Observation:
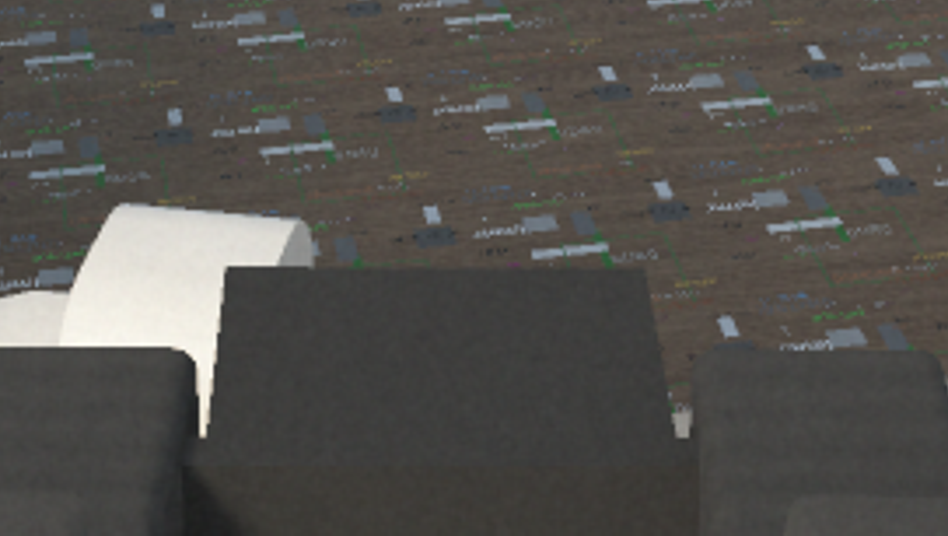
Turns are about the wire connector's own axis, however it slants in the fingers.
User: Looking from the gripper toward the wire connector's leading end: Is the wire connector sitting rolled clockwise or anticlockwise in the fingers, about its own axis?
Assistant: clockwise

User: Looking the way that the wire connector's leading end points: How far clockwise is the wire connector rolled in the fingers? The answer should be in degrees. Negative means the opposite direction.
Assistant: 2

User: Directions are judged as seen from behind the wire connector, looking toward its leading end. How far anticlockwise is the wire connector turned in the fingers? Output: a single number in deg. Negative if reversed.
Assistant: -2

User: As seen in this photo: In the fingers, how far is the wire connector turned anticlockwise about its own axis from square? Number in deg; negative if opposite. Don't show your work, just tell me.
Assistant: -2
